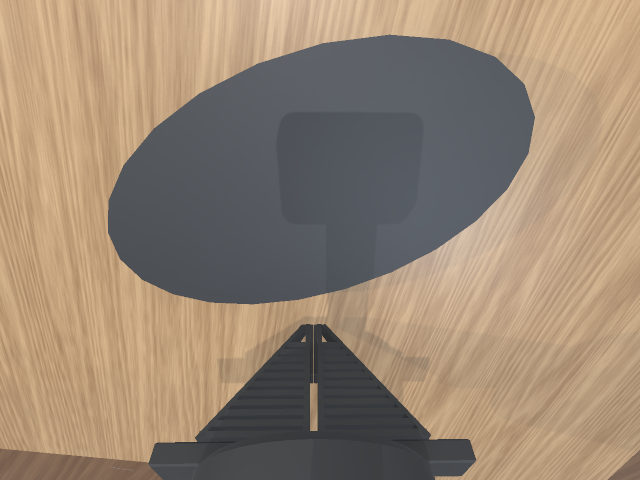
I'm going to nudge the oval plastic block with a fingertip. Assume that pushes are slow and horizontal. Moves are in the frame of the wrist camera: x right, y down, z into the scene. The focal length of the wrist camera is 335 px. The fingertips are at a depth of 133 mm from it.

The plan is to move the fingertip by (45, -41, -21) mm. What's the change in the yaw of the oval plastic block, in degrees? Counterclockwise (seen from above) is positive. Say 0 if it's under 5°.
10

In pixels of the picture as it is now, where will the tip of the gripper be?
(446, 222)

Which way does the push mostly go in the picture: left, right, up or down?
right

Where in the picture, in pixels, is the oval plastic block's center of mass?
(308, 187)

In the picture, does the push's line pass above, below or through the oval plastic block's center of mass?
Below it
